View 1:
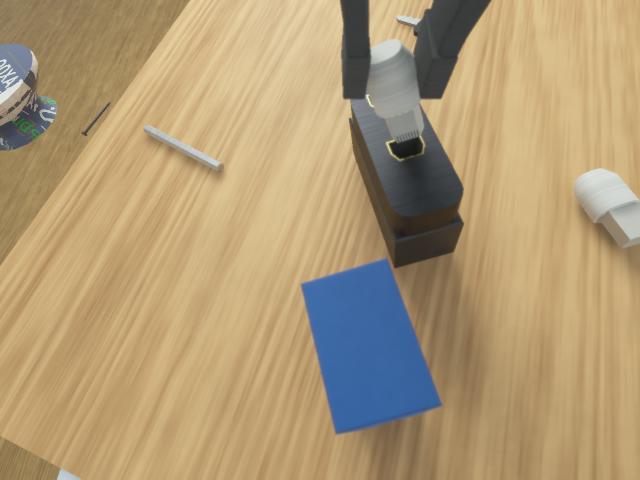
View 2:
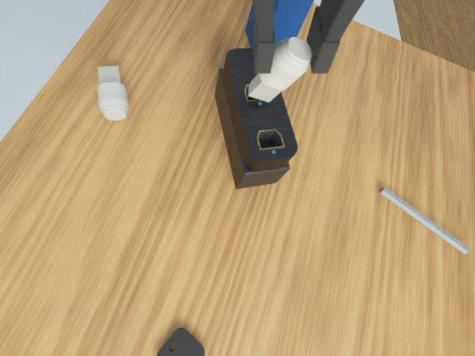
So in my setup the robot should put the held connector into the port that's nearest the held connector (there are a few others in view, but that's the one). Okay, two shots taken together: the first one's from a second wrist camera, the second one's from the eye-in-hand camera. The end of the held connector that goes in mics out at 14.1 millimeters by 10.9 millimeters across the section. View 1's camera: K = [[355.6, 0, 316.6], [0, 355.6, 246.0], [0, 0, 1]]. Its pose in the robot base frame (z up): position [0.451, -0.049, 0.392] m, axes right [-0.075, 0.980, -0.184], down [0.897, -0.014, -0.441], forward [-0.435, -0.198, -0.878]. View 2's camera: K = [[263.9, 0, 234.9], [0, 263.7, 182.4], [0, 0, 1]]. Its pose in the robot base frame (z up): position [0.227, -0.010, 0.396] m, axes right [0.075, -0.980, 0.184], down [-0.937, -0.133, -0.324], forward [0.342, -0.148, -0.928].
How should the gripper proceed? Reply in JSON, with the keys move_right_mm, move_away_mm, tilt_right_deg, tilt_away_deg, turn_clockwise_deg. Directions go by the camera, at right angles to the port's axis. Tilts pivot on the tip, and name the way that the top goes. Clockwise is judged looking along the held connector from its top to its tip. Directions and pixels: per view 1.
{"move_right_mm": 0.1, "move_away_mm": -4.0, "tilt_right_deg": 16, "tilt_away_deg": -3, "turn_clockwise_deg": -13}
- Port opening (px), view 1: (406, 147)
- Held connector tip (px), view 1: (407, 131)
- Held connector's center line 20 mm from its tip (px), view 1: (395, 94)
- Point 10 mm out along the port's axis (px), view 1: (407, 131)
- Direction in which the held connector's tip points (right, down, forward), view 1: [0.43, 0.48, 0.76]
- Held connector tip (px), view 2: (258, 91)
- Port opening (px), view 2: (256, 92)
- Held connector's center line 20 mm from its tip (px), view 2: (277, 71)
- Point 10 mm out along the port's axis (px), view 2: (261, 81)
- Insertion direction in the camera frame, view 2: [-0.18, 0.32, 0.93]
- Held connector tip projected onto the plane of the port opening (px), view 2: (256, 97)
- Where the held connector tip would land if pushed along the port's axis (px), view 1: (407, 140)
